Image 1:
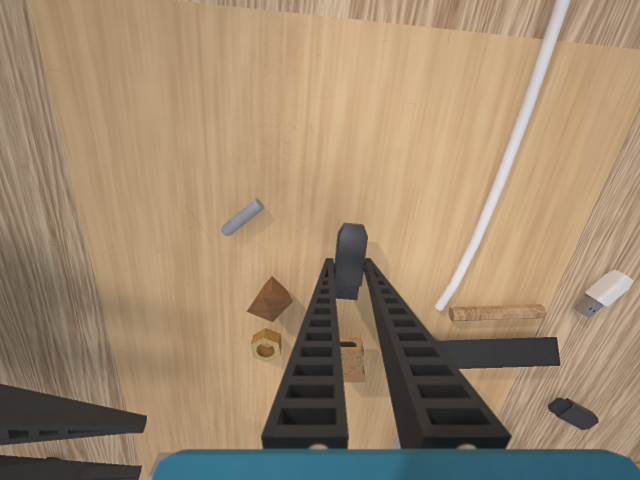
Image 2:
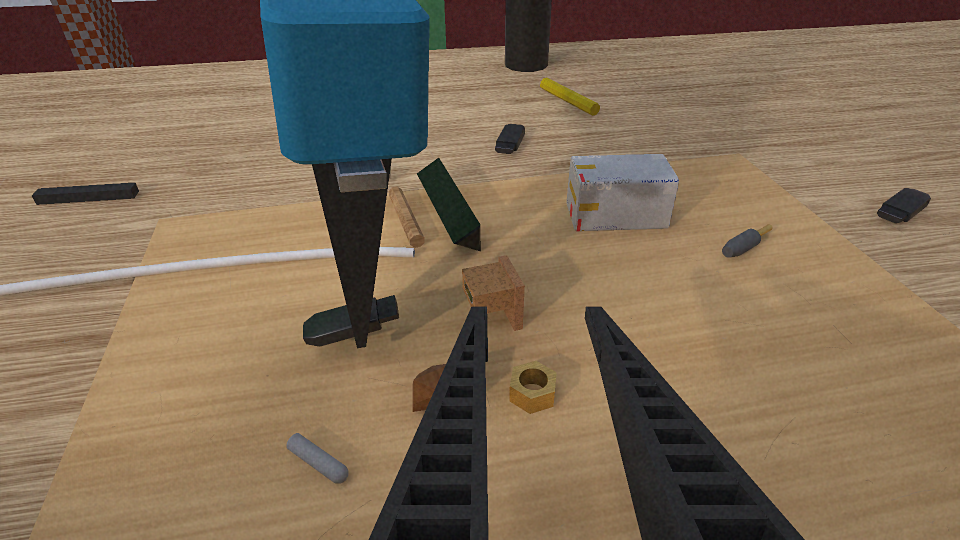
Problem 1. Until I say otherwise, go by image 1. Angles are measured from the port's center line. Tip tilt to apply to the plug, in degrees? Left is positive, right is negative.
-4.1°
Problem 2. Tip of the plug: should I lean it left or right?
Right.
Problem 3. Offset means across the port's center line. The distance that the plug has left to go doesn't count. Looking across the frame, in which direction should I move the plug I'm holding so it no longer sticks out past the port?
To the right.
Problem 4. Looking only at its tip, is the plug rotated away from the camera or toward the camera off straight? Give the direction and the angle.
Toward the camera, 10.7°
